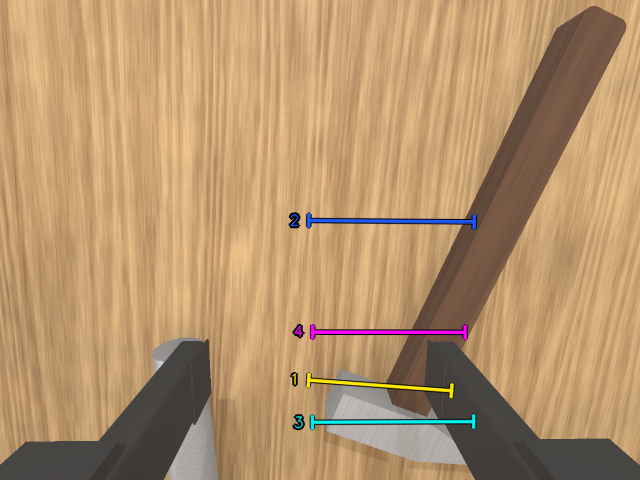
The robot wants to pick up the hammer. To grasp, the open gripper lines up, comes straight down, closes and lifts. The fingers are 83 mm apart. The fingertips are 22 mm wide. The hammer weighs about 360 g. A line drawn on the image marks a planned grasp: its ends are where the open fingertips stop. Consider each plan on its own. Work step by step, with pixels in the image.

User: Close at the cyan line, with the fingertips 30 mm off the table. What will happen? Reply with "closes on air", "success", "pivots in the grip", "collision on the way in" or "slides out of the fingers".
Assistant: Open fingertips: (312, 422) and (473, 421)
Way in: clear.
Between the pads: nothing. They close 6 mm short of it.
Answer: closes on air

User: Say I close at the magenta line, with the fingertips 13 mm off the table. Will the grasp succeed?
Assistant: Open fingertips: (312, 332) and (465, 332)
Way in: a finger hits the hammer at (469, 332).
Answer: No.

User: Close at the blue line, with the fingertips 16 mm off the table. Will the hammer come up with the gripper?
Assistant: Open fingertips: (308, 220) and (474, 221)
Way in: a finger hits the hammer at (476, 232).
Answer: No
